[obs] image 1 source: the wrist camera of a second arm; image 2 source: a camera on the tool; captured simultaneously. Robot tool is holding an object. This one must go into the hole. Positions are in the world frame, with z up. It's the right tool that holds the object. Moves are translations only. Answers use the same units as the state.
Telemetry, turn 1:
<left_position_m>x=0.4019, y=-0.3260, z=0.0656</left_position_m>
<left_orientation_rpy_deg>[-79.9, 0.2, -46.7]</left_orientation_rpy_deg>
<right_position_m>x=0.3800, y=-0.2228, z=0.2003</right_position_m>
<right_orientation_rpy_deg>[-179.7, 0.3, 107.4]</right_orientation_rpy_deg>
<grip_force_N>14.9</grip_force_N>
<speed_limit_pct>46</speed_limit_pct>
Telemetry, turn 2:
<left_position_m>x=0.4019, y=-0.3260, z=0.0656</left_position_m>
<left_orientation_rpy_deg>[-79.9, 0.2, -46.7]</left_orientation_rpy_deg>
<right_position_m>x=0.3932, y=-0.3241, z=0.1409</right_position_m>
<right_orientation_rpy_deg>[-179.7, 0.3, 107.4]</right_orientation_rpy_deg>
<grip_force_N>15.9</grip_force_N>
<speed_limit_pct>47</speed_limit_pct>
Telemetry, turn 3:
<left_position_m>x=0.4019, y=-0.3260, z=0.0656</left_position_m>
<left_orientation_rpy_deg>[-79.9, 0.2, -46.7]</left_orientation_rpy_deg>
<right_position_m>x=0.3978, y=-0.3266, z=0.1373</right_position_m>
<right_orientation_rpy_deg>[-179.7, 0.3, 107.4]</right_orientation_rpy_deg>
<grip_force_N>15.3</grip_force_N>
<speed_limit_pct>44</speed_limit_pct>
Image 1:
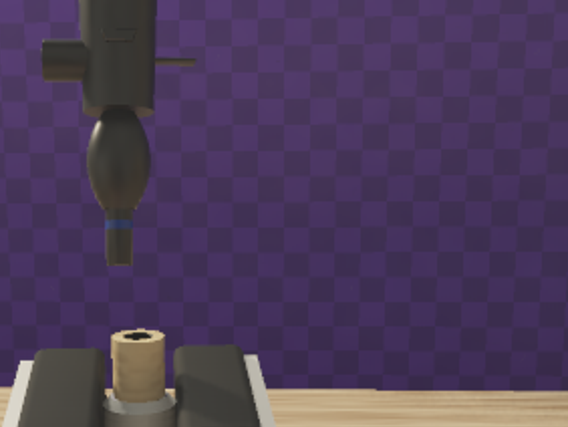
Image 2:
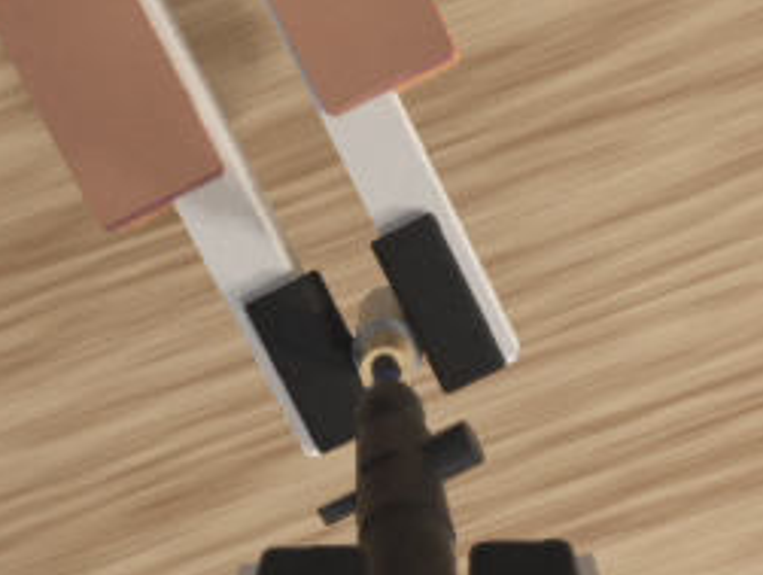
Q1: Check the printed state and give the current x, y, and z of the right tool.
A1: x=0.3978, y=-0.3266, z=0.1373
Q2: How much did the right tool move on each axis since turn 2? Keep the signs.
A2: x=0.0046, y=-0.0025, z=-0.0036
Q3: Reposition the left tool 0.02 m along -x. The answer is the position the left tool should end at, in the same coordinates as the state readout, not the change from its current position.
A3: x=0.3819, y=-0.3260, z=0.0656
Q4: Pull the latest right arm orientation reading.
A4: [-179.7, 0.3, 107.4]
